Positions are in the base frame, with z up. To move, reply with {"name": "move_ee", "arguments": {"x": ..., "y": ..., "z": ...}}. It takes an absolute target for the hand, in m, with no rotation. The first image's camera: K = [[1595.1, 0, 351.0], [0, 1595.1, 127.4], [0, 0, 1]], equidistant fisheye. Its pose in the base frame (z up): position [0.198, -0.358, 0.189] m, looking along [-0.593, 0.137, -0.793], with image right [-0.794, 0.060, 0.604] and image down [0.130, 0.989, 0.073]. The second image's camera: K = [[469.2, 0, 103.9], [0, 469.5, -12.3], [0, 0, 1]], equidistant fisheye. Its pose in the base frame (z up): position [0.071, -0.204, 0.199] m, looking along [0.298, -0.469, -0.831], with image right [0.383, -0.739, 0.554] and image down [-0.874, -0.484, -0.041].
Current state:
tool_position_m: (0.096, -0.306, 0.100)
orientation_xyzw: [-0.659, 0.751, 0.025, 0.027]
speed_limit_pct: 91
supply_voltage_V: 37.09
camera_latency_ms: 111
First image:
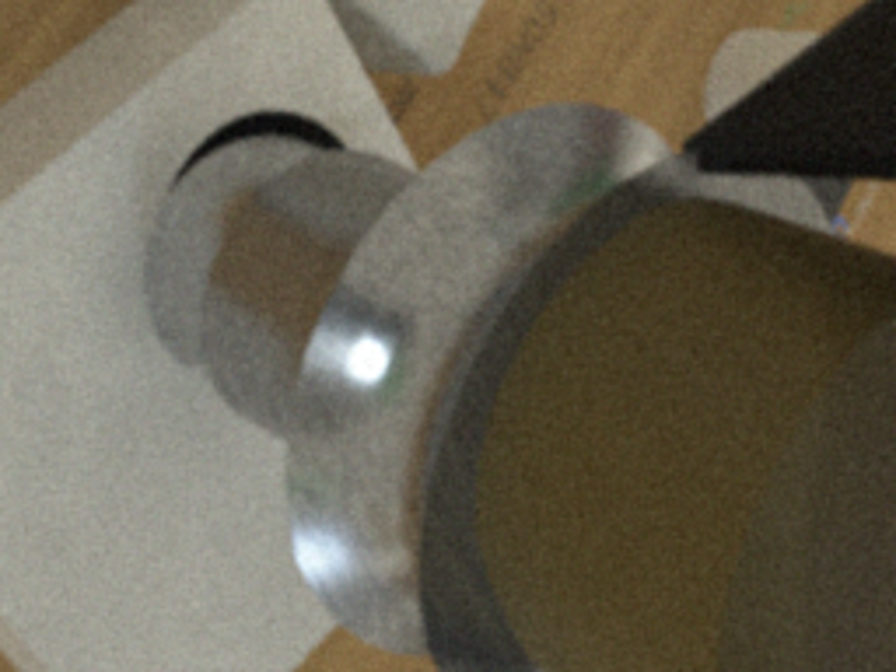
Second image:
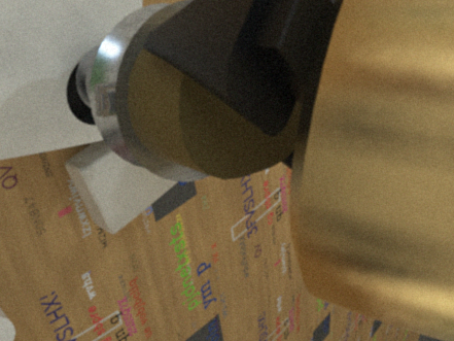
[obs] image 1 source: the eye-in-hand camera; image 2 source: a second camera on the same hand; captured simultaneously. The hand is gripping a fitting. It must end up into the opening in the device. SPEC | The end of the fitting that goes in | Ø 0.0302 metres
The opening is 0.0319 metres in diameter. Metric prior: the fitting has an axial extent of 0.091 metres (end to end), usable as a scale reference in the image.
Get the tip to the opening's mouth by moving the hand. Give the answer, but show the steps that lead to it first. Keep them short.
Now at (0.096, -0.306, 0.100)
Move by (-0.006, -0.001, -0.004)
x: 0.096 - 0.006 = 0.090
y: -0.306 - 0.001 = -0.307
z: 0.100 - 0.004 = 0.096
Final answer: {"name": "move_ee", "arguments": {"x": 0.090, "y": -0.307, "z": 0.096}}
